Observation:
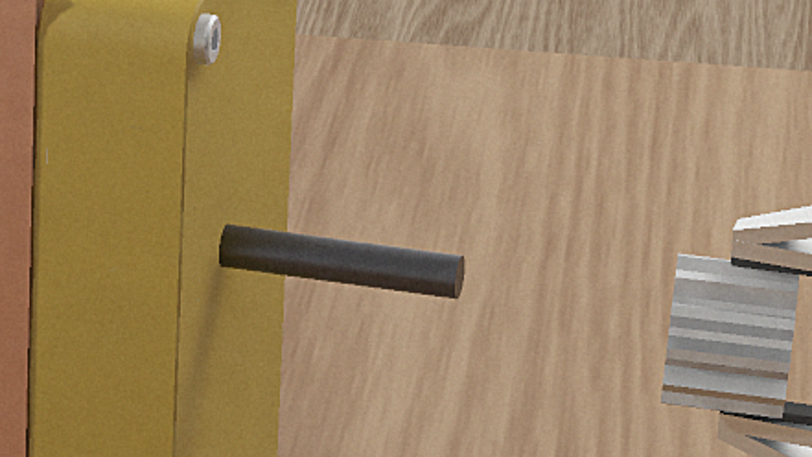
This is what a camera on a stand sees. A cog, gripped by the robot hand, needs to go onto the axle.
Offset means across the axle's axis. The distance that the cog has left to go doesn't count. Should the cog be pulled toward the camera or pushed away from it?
pulled
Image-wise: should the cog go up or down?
Up
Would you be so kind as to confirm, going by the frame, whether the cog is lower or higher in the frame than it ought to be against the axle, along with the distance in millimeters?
Lower, 3.0 mm
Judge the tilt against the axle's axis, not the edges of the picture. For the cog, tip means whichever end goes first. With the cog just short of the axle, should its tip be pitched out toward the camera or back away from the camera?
Back away from the camera
